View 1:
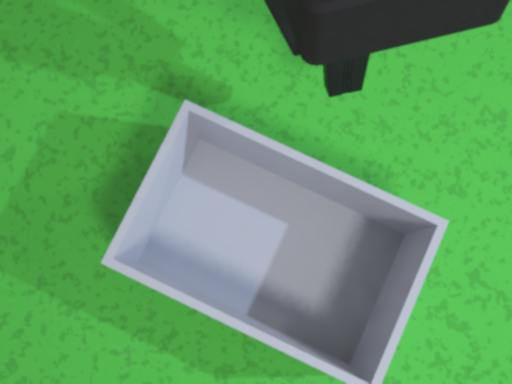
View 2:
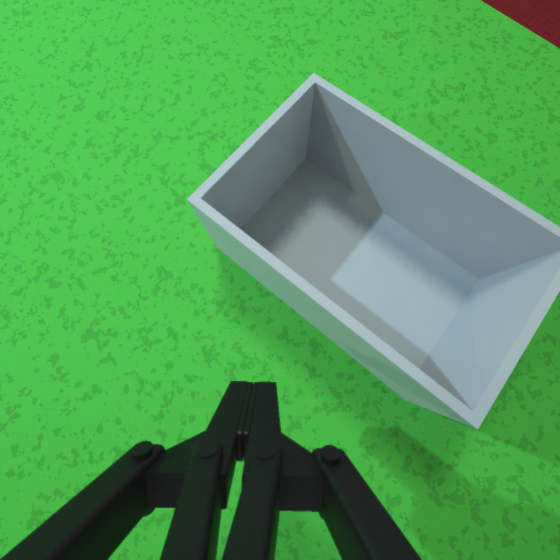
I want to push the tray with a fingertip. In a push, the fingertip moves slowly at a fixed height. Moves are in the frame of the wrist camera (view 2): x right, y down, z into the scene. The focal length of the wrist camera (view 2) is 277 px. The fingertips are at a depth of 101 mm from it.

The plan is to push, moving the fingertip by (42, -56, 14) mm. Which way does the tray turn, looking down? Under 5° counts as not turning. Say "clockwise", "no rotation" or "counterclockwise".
no rotation
